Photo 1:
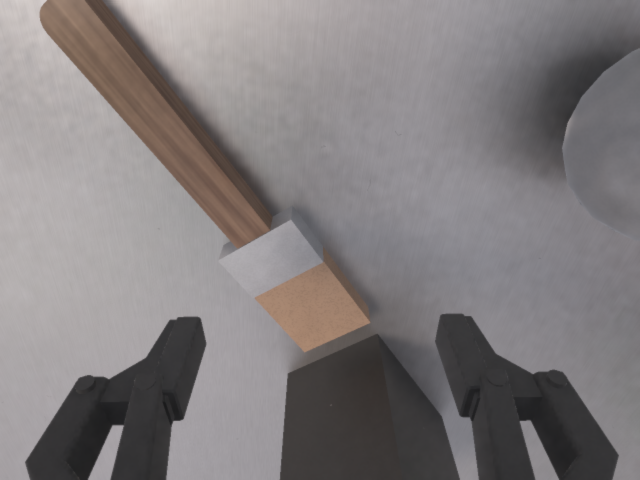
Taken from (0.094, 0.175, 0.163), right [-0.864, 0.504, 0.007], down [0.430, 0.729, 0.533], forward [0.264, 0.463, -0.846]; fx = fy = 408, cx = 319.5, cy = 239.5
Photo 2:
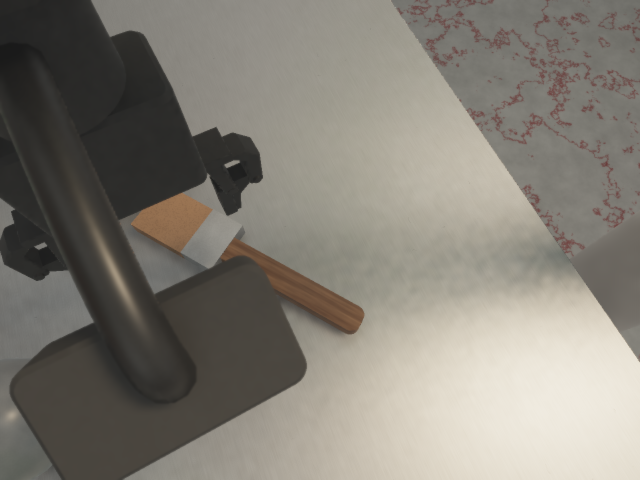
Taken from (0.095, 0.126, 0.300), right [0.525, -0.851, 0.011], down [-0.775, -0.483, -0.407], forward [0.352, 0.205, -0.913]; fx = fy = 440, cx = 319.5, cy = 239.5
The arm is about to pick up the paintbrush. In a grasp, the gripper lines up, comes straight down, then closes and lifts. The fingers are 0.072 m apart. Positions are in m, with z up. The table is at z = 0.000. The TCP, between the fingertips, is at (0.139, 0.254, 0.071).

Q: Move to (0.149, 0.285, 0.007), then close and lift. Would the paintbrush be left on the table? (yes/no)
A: yes
